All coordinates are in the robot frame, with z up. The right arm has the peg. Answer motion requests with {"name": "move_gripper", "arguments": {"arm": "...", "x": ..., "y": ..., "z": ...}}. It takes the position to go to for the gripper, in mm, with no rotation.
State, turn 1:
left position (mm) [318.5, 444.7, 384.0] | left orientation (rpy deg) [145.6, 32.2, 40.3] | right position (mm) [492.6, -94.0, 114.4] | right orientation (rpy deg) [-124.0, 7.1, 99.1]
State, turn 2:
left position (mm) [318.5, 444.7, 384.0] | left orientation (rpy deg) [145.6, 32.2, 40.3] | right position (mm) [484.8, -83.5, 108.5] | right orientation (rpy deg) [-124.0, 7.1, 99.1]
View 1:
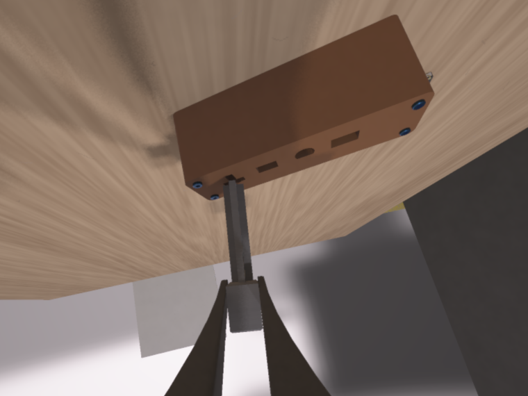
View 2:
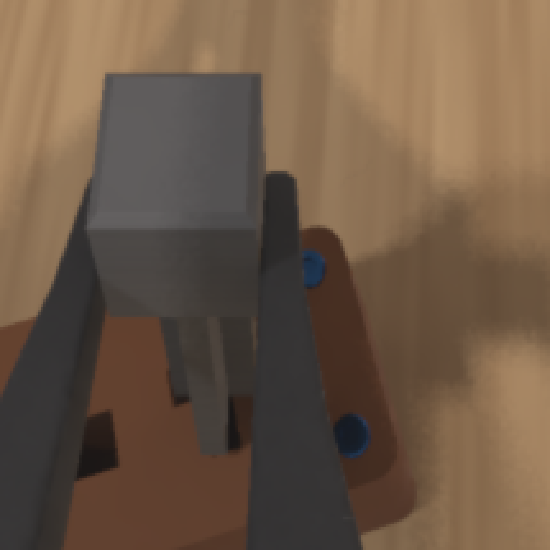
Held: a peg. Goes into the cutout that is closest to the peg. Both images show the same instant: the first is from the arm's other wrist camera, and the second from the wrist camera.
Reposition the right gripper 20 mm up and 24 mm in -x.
{"name": "move_gripper", "arguments": {"arm": "right", "x": 460.8, "y": -83.5, "z": 128.5}}

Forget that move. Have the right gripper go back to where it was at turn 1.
{"name": "move_gripper", "arguments": {"arm": "right", "x": 492.6, "y": -94.0, "z": 114.4}}

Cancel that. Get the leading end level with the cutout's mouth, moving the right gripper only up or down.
{"name": "move_gripper", "arguments": {"arm": "right", "x": 484.8, "y": -83.5, "z": 105.6}}
